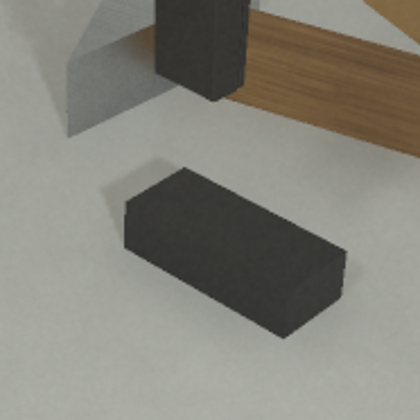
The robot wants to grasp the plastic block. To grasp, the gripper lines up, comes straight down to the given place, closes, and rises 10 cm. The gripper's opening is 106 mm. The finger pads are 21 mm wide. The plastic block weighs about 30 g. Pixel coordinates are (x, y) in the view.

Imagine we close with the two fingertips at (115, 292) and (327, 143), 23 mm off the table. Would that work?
No
